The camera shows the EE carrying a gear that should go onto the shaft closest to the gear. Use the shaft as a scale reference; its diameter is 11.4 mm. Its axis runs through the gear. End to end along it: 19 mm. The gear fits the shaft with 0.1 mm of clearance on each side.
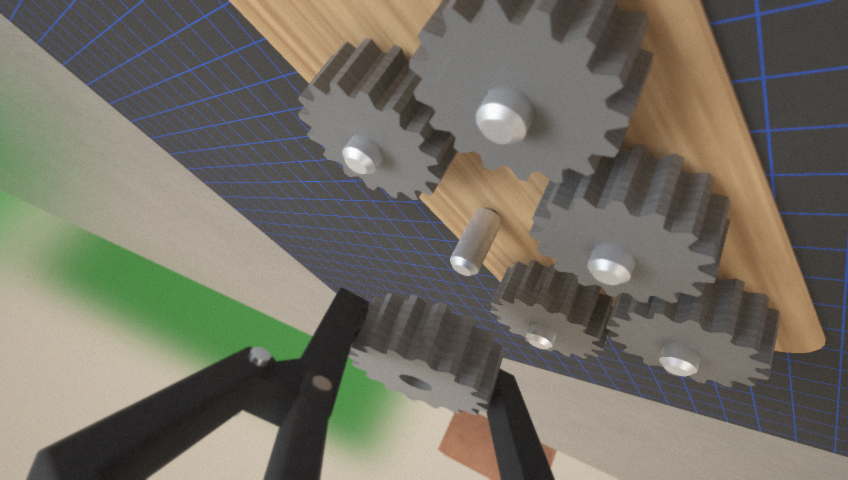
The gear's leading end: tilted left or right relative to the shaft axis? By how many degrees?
6 degrees left
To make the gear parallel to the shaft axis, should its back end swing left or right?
Left
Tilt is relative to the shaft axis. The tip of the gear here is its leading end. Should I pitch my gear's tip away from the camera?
No.
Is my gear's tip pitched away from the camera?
Yes.
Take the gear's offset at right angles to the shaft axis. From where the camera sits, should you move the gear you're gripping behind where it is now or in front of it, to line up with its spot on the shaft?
In front
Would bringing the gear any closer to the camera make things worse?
No
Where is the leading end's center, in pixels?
[434, 331]
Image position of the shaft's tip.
[461, 270]
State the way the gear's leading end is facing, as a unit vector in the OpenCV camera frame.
[0.35, -0.79, 0.51]
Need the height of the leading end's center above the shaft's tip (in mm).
24
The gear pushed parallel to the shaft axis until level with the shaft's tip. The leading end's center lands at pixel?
[463, 275]
